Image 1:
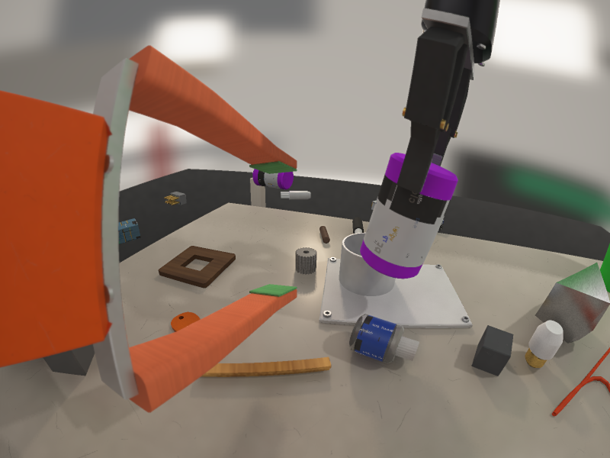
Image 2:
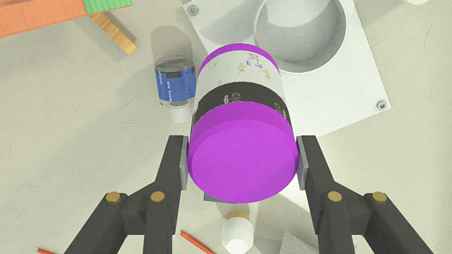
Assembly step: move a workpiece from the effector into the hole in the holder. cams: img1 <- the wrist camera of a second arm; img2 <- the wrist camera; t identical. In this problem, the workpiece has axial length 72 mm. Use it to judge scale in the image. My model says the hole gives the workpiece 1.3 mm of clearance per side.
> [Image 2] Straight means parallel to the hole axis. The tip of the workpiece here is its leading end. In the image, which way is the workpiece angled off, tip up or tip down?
Tip up

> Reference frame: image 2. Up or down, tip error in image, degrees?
Up 11°

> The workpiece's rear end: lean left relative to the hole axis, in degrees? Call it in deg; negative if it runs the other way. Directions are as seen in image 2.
-3

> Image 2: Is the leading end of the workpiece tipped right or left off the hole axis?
left

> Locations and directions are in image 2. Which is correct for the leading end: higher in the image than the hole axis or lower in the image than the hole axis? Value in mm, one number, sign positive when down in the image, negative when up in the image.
26.3

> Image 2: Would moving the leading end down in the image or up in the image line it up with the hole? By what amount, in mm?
up, 26.3 mm
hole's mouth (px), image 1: (371, 244)
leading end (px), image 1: (389, 260)
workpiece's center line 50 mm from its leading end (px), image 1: (414, 196)
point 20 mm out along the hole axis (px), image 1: (374, 222)
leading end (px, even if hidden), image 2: (238, 79)
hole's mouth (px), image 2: (300, 29)
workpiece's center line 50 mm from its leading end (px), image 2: (241, 134)
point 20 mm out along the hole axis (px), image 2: (305, 37)
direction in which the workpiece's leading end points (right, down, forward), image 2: [0.00, -0.60, 0.80]
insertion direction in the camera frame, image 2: [0.05, -0.43, 0.90]
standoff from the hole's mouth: 7.7 mm
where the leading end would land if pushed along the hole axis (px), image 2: (239, 75)
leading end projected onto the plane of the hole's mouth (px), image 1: (387, 270)

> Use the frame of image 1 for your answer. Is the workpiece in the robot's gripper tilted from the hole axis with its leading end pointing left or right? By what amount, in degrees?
left, 11 degrees

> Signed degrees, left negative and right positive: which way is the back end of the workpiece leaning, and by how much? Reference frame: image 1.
+11°

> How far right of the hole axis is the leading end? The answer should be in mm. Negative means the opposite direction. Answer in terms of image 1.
15.5

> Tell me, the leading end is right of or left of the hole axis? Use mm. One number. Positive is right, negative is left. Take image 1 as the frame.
15.5
